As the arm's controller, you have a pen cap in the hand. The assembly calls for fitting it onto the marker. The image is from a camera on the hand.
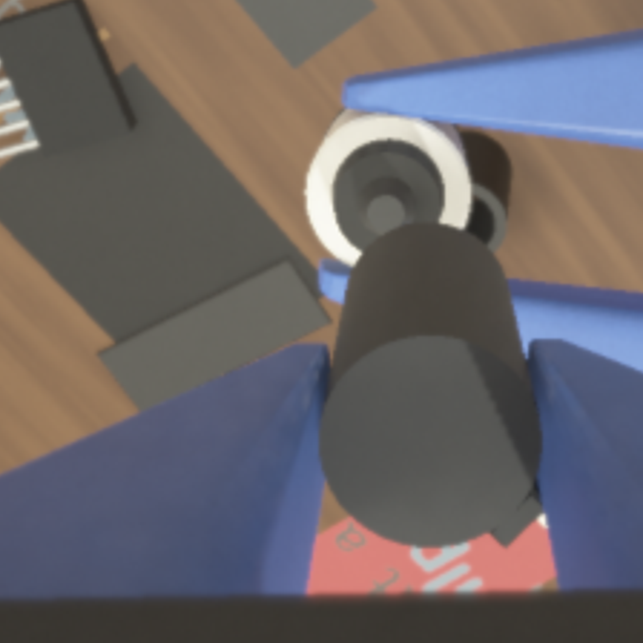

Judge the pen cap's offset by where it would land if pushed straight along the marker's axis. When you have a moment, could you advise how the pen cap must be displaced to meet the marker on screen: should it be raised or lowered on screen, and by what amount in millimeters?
Raised, 7 mm
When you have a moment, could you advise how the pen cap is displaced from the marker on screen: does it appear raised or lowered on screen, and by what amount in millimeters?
Lowered, 7 mm
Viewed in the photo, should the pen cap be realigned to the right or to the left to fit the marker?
Left
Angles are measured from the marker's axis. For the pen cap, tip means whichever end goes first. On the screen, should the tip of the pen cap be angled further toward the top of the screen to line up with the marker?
No
